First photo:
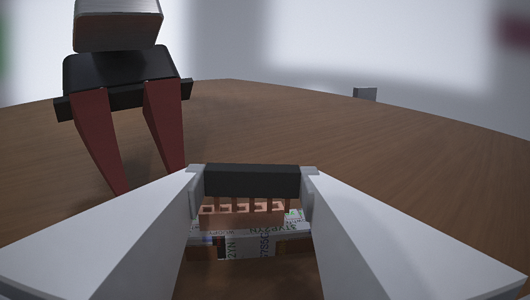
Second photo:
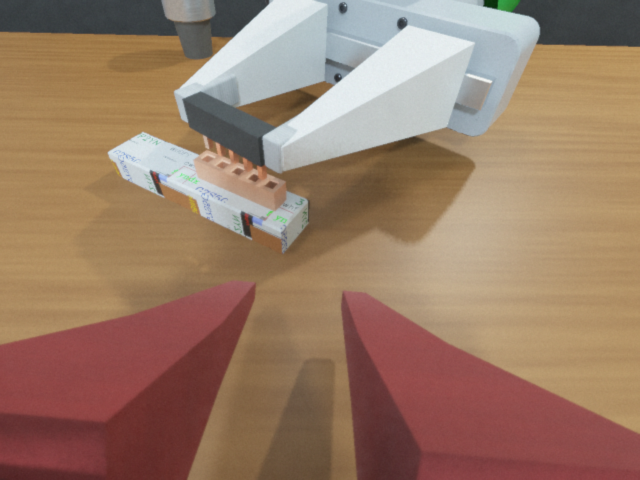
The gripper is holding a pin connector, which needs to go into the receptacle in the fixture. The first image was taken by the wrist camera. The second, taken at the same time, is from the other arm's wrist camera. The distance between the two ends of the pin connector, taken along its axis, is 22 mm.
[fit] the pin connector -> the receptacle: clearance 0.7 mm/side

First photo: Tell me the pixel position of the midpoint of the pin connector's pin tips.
[251, 211]

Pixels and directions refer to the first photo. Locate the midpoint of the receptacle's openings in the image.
[241, 207]

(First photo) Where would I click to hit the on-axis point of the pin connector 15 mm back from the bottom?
[252, 182]

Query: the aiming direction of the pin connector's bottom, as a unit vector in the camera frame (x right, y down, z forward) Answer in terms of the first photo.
[-0.03, 0.94, 0.33]

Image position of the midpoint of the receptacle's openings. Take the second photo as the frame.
[238, 170]

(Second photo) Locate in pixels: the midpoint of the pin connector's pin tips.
[235, 161]

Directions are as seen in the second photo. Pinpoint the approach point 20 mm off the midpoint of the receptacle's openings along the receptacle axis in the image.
[230, 125]

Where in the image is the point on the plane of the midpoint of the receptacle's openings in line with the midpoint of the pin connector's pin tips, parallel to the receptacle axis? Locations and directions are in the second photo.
[235, 162]

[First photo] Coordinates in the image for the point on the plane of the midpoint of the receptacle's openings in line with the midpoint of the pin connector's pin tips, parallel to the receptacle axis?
[251, 211]

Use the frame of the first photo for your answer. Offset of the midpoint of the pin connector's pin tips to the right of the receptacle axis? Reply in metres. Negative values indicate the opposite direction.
0.0049

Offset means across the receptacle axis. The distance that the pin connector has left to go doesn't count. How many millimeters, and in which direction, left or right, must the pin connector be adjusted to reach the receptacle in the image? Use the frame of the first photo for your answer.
4.9 mm, left

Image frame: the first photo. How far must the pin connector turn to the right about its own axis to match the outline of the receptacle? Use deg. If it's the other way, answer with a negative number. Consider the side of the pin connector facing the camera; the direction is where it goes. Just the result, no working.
9

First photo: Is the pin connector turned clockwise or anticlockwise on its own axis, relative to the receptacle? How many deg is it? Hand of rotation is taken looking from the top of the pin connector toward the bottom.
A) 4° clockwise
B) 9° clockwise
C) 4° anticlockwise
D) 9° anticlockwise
B

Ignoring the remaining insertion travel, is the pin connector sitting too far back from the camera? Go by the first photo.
No.

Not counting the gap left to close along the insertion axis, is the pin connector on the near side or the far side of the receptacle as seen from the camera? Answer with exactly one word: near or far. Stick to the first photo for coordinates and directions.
near
